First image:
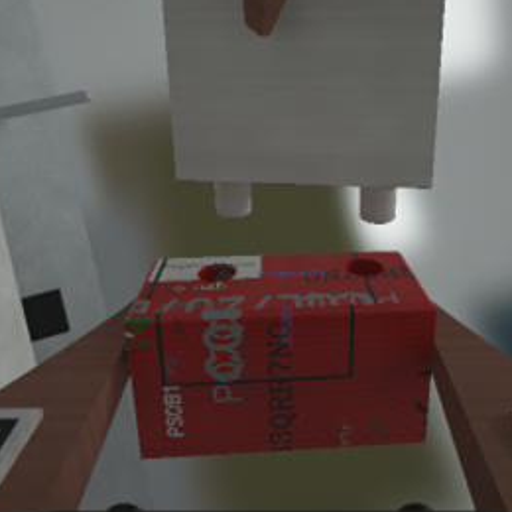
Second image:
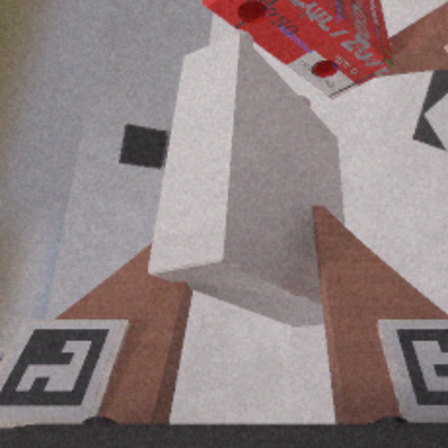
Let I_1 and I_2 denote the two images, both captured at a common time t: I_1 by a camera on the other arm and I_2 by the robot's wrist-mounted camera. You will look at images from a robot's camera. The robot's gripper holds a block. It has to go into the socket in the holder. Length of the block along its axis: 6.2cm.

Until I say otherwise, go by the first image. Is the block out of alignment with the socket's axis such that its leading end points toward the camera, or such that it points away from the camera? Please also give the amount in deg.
Toward, 1°
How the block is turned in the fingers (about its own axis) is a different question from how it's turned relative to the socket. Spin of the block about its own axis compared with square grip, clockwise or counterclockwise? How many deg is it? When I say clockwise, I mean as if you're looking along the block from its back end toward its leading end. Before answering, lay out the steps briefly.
Across its leading end, its midline runs from [217, 212] to [394, 219]
Square in the fingers, that would run from [240, 199] to [383, 237]
So it's rolled about 31° counterclockwise
Answer: Counterclockwise, 31°
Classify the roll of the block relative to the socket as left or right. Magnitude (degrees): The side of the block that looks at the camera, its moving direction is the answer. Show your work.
Across its leading end, its midline runs from [217, 212] to [394, 219]
Matched to the socket, that would run from [214, 218] to [391, 213]
So it's rolled about 11° left
Answer: Left, 11°
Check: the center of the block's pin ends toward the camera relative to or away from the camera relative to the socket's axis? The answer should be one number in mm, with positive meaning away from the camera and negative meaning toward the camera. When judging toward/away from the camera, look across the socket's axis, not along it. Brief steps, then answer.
The first image: leading end at [304, 215], socket at [291, 269]
The second image: leading end at [270, 72], socket at [291, 42]
Let g be the gap along the axis, d the offset away from the first image's camera, and s the offset to the right in the first image
s ≈ 3.1 mm
In the first image it looks 12.4 mm out along the axis: 0.89 g + 0.46 d - 0.01 s = 12.4
In the second image it looks -6.5 mm across the axis (right is positive): -0.82 d - 0.57 s = -6.5
Solving: g = 11.0 mm, d = 5.8 mm
Answer: 5.8
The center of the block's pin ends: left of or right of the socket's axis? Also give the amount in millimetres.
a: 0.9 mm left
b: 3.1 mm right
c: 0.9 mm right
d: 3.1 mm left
b
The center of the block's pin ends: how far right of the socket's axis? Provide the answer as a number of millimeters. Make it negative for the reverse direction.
3.1
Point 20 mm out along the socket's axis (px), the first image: [290, 187]
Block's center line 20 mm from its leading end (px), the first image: [303, 132]
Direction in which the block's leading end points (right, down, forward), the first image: [0.01, 0.96, 0.27]
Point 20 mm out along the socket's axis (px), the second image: [293, 94]
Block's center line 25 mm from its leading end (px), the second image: [268, 147]
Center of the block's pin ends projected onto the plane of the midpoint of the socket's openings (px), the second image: [270, 45]
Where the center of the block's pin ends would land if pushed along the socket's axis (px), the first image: [304, 258]
